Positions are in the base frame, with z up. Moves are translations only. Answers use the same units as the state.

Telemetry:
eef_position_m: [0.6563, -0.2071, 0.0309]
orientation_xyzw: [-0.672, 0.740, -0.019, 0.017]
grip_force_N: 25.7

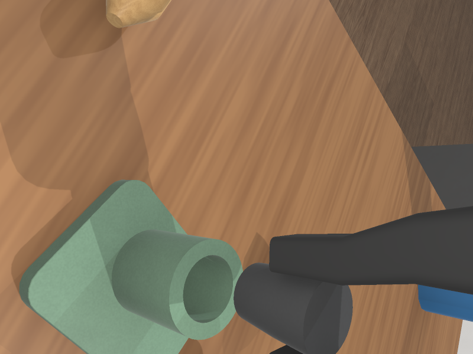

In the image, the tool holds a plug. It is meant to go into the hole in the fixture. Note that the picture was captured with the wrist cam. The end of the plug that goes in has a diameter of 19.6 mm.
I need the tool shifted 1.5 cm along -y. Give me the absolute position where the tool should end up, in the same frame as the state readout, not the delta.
[0.6563, -0.2221, 0.0309]
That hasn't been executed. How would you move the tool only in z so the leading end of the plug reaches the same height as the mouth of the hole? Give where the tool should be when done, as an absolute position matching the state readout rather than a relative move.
[0.6563, -0.2071, 0.0202]
